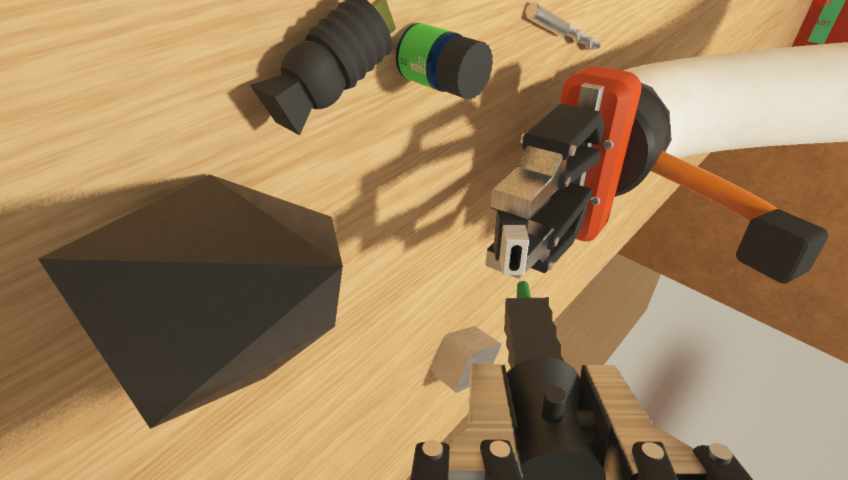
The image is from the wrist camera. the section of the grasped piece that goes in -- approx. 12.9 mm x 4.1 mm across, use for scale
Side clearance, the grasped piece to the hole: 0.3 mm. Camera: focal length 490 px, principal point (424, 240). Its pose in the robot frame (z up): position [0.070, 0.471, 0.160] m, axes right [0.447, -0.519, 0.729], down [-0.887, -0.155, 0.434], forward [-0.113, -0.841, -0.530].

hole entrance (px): (515, 258)
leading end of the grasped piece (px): (522, 293)
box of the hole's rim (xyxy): [508, 245, 522, 271]
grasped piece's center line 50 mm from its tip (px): (544, 417)
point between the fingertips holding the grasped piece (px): (540, 388)
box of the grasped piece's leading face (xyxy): [516, 280, 528, 305]
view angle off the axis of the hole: 37°
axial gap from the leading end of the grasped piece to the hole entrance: 2.87 cm
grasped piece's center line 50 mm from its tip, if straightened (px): (547, 412)
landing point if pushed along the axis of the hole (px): (511, 247)
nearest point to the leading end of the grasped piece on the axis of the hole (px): (525, 305)

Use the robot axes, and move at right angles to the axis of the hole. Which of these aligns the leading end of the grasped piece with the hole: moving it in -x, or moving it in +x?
-x

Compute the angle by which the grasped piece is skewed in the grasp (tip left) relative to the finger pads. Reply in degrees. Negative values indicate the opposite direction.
-1

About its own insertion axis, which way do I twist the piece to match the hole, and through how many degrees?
Clockwise, through 4 degrees.

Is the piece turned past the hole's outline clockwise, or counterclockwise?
counterclockwise

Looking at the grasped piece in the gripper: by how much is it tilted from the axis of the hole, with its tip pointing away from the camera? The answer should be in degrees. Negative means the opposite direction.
-2

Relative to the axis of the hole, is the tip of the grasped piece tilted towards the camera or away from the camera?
towards

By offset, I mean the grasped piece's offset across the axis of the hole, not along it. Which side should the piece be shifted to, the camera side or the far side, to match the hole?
The far side, 5.8 mm.

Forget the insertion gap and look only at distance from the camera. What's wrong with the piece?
Too close to the camera.

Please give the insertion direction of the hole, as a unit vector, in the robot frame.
[0.42, -0.62, -0.67]

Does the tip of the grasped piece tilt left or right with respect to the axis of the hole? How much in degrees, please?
right, 1°

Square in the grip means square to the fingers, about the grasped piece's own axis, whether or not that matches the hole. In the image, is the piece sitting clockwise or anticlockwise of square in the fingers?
anticlockwise

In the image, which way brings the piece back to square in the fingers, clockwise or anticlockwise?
clockwise
